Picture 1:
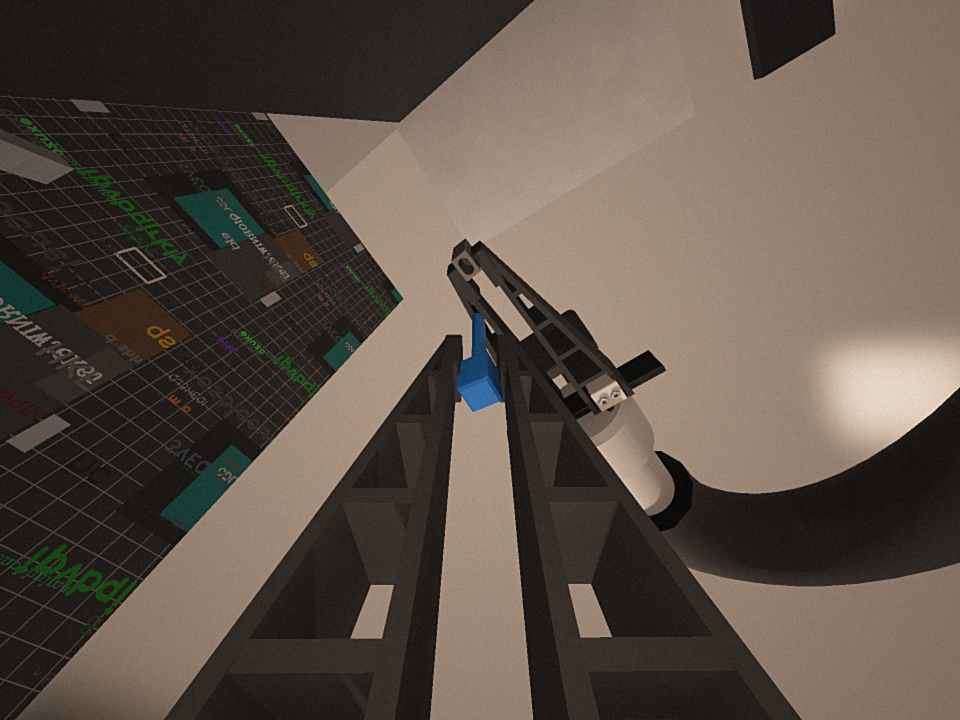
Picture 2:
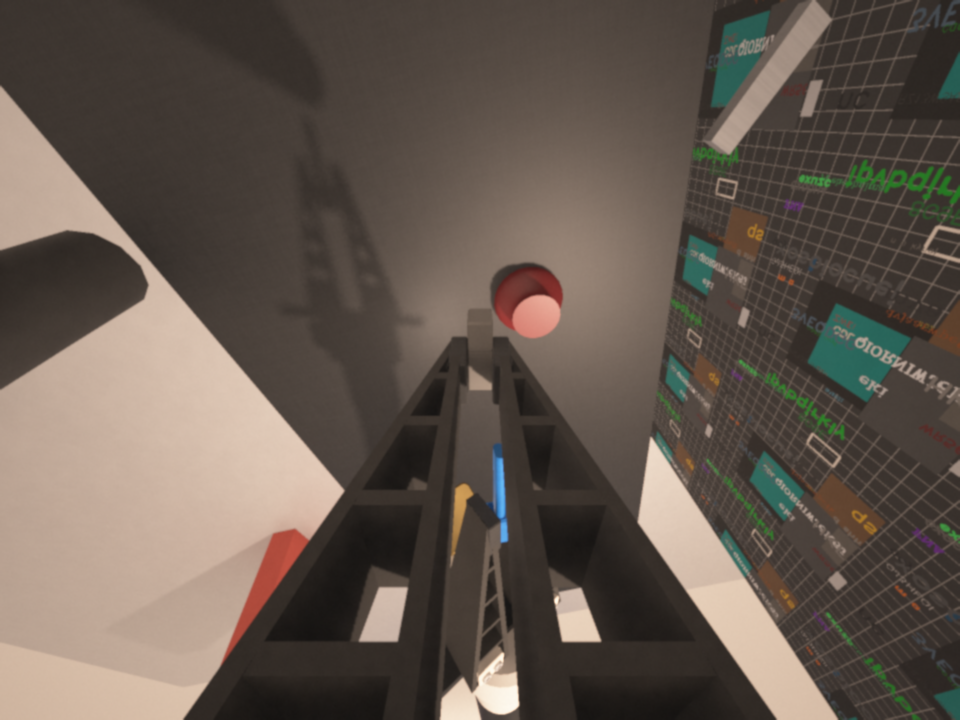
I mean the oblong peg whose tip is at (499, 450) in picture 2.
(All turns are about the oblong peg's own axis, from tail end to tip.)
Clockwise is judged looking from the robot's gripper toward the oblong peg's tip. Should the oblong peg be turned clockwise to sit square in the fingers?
Yes

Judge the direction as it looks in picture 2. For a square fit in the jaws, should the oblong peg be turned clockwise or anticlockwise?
Anticlockwise

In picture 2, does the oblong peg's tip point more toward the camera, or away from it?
Toward
